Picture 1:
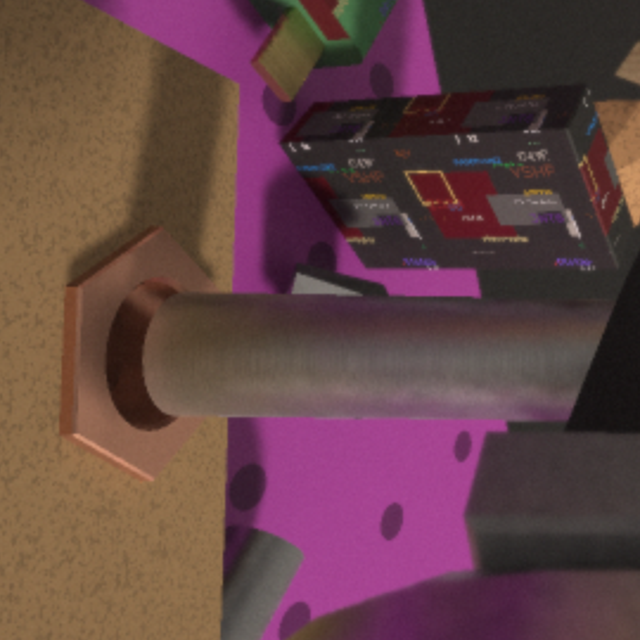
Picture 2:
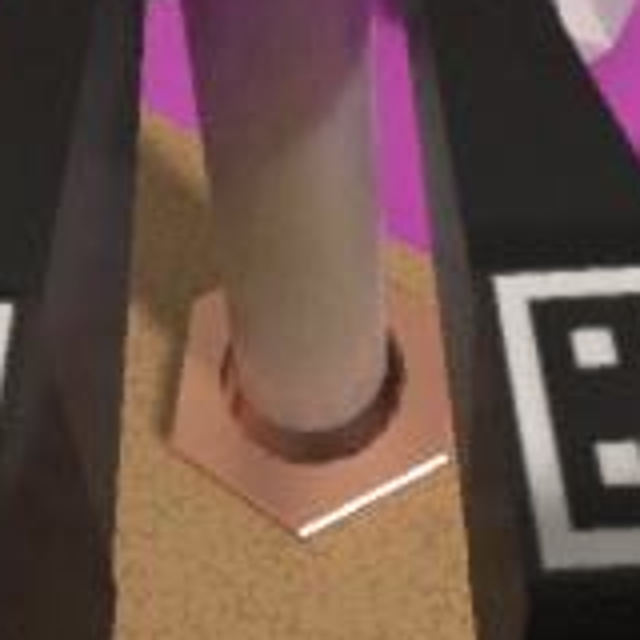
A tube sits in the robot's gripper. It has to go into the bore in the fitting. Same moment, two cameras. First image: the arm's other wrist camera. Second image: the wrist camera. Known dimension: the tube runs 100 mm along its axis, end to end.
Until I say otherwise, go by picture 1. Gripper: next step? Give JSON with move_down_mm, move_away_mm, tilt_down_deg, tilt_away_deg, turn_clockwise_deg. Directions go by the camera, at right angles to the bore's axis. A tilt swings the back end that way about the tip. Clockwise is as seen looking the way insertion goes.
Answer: {"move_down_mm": 0.0, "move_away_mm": 0.0, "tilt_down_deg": 0, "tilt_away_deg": 0, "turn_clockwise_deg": 0}
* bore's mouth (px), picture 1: (159, 353)
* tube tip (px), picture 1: (183, 353)
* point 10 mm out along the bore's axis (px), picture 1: (222, 354)
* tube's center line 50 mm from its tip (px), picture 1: (496, 358)
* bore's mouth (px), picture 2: (312, 372)
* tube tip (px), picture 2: (310, 356)
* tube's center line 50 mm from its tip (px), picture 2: (285, 97)
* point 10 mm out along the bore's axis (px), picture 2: (308, 328)
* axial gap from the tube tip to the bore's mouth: 4 mm
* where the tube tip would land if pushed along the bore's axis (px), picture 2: (312, 372)
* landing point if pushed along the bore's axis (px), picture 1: (159, 353)
